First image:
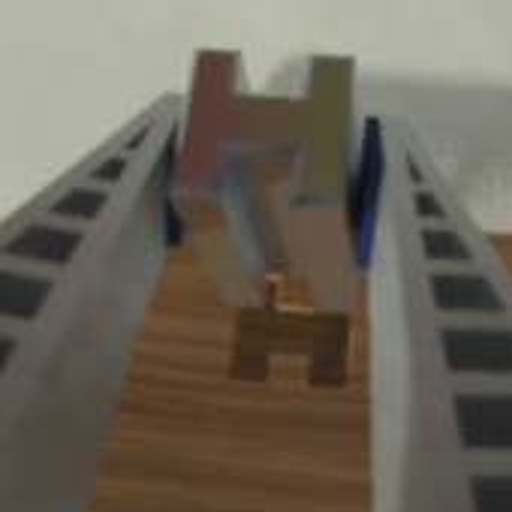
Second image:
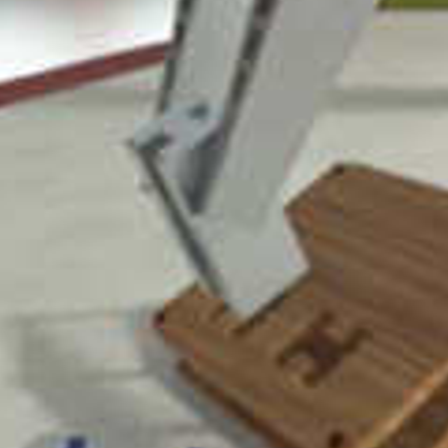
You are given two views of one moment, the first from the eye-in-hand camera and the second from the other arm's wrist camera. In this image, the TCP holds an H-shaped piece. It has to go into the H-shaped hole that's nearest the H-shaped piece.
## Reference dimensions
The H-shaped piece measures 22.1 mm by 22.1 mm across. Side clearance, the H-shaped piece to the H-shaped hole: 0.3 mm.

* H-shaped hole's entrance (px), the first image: (293, 330)
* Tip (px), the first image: (297, 253)
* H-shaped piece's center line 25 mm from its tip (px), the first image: (283, 200)
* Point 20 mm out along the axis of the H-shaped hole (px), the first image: (293, 301)
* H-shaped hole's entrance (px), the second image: (316, 346)
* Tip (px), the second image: (255, 281)
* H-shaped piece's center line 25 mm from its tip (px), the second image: (219, 209)
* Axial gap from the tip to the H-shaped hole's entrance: 29.9 mm
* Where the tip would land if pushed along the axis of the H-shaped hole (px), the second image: (301, 359)
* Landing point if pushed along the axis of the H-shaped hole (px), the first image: (296, 303)
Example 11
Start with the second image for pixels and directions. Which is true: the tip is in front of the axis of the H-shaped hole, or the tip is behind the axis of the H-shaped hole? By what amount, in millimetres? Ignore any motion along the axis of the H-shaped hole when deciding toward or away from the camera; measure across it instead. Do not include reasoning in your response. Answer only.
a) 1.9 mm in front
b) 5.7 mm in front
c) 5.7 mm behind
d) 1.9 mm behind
a
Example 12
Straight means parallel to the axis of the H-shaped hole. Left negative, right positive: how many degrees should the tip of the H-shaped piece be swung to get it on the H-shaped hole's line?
4°
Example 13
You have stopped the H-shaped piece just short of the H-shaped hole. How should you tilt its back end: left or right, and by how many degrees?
Left, 4°
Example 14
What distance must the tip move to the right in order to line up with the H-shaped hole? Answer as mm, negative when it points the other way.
5.7
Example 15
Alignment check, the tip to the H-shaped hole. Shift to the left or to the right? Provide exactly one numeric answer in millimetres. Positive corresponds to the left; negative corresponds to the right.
-5.7
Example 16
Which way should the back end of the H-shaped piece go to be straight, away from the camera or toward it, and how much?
Away from the camera, 4 degrees.
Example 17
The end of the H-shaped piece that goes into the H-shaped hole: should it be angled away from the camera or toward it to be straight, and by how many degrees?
Toward the camera, 4°
